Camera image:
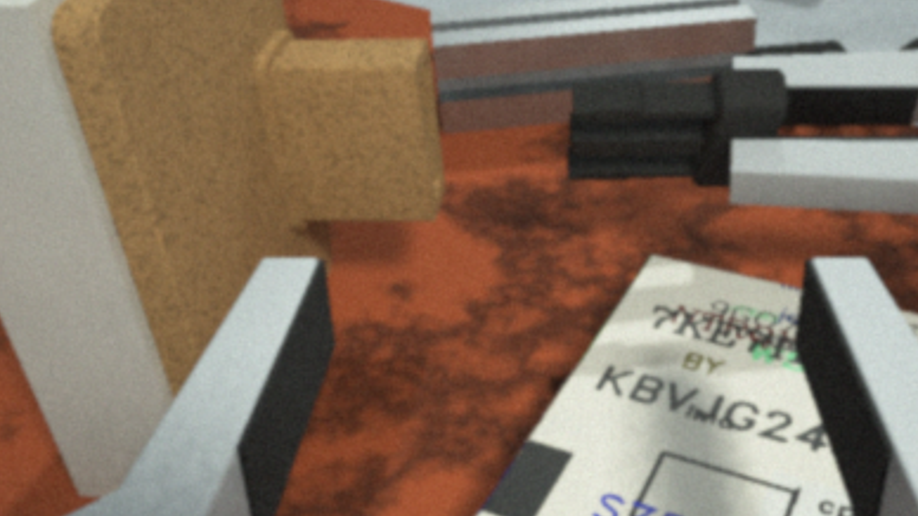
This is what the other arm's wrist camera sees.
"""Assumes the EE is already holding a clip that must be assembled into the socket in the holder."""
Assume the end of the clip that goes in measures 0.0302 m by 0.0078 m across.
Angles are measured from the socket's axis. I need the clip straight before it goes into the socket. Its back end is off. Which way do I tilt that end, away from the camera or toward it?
Toward the camera.

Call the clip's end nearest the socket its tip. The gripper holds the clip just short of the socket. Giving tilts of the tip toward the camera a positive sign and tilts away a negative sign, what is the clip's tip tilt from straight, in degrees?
+8°

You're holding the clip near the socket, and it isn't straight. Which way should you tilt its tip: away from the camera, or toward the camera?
away
